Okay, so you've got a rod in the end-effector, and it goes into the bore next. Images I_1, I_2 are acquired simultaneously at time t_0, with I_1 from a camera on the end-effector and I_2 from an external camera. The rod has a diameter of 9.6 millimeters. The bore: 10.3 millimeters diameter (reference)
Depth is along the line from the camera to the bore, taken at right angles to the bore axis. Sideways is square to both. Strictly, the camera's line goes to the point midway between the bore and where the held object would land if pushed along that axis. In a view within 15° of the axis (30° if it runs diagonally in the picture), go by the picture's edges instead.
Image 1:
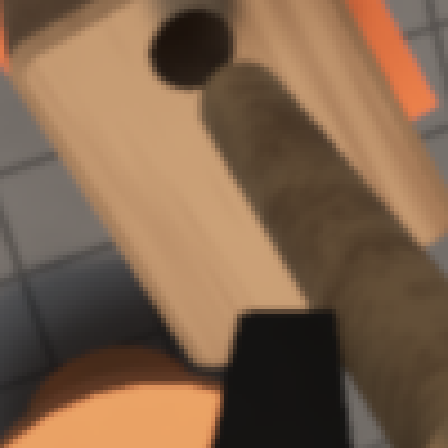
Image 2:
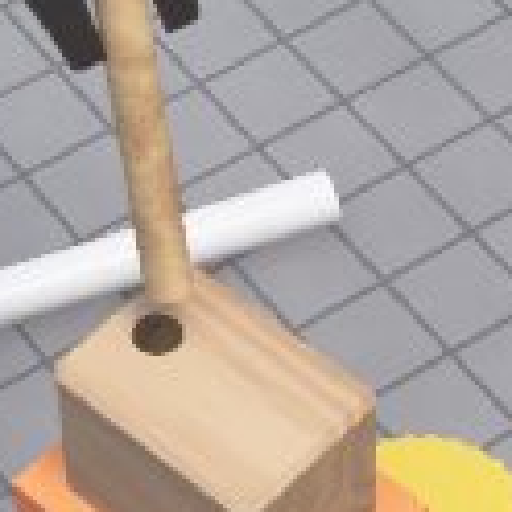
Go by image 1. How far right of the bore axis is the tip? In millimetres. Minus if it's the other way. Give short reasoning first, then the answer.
Tip at (242, 105), bore at (192, 50)
Gap along the axis ≈ 13.7 mm
Pushed straight in, it lands at (217, 49)
Its miss has a component of 22.8 px right
Scale that way ≈ 8.69 px/mm
Offset = 22.8 / 8.69 = 2.6 mm
Answer: 2.6
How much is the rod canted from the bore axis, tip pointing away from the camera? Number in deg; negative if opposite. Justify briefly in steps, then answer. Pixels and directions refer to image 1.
Tip at (242, 105)
50 mm back along its center line: (367, 281)
If it were straight, that would be at (382, 411)
The difference has a component of 112.7 px closer to the camera
At about 10.78 px/mm, that's 112.7 / 10.78 = 10.5 mm
Its tail end leans asin(10.5 / 50) = 12° that way, so its tip points farther from the camera
Answer: 12
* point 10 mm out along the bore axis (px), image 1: (209, 90)
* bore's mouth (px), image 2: (157, 334)
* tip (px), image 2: (169, 286)
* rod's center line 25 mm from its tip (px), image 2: (151, 182)
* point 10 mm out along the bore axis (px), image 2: (155, 301)
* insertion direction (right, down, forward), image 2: [0.05, 0.74, 0.67]
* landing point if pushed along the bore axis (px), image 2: (172, 331)
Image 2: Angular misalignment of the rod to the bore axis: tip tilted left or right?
right
